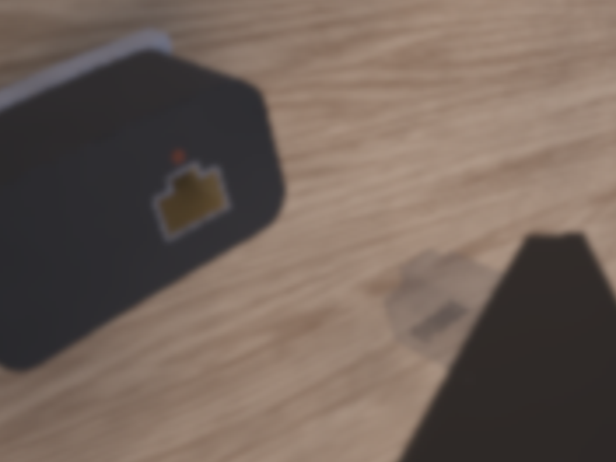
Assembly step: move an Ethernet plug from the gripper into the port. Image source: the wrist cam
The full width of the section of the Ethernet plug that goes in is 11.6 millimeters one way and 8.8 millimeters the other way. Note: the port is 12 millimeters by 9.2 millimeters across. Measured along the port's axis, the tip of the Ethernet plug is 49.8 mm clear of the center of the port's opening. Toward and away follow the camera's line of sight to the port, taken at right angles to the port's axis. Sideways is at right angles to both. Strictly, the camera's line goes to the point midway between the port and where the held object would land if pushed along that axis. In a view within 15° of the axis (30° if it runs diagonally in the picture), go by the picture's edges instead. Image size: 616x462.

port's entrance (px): (192, 203)
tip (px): (421, 294)
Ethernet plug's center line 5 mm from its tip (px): (450, 308)
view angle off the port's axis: 32°
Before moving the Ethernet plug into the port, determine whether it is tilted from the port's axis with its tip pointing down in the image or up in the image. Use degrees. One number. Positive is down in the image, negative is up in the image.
0
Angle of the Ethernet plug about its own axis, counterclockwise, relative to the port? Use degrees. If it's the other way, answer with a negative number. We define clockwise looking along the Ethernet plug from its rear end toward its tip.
0
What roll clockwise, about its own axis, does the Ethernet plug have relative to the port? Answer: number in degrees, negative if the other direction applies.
0
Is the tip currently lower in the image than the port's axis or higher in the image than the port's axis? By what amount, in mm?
higher, 4.8 mm
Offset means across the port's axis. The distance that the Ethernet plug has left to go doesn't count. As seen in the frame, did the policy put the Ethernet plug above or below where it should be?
Above
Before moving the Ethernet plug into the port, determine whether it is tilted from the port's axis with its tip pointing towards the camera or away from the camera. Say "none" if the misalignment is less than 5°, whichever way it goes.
none
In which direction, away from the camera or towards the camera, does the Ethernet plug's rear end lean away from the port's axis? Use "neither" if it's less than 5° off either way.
neither
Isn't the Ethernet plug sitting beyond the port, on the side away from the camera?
Yes
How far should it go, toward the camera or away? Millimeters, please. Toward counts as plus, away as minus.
+3.9 mm
